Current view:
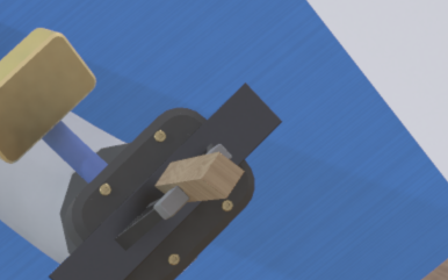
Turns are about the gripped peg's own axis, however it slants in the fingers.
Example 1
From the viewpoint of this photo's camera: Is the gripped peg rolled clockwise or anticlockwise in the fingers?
Anticlockwise
